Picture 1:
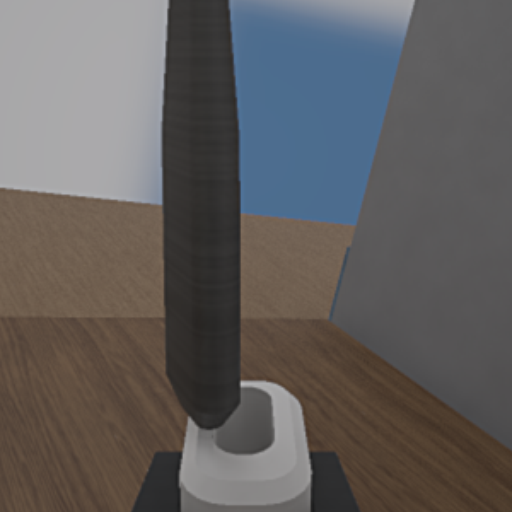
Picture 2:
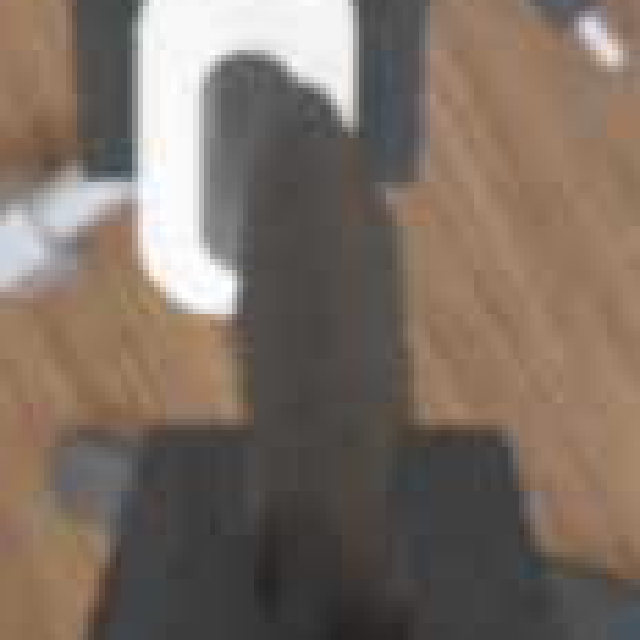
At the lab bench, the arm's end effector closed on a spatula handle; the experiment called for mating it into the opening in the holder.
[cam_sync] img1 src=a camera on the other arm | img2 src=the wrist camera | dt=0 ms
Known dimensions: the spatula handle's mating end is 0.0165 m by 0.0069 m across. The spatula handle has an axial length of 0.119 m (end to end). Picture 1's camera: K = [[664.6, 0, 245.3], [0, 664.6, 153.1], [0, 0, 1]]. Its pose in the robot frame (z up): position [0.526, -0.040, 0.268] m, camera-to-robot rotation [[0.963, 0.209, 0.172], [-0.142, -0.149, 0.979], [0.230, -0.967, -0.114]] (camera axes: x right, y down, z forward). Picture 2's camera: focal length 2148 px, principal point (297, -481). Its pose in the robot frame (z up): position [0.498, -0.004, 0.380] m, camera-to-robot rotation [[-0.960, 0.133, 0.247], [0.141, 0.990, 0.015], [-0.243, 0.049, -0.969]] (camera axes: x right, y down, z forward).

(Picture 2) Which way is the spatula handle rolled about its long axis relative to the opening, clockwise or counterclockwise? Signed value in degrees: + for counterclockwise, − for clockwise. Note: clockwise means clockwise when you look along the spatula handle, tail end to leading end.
27
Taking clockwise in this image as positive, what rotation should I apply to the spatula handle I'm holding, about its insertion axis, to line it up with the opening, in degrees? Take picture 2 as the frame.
+27°
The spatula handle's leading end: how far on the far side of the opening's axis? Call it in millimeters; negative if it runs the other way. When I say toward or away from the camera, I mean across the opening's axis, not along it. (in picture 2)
-0.6
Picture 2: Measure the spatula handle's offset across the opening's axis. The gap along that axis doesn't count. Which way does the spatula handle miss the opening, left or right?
right
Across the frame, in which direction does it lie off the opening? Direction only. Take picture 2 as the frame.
right
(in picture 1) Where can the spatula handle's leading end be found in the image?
(201, 411)
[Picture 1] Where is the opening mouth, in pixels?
(244, 417)
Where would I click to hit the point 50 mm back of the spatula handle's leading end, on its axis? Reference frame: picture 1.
(198, 59)
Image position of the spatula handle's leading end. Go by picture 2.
(326, 164)
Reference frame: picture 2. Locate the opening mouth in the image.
(249, 163)
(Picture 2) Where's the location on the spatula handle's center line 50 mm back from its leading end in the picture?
(325, 459)
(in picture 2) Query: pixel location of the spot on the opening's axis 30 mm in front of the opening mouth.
(232, 310)
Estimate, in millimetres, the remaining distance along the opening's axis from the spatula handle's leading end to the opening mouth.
1.0 mm
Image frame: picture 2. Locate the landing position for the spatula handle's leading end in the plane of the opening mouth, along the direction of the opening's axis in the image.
(326, 160)
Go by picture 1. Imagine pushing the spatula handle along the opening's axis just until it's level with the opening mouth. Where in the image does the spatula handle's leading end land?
(201, 418)
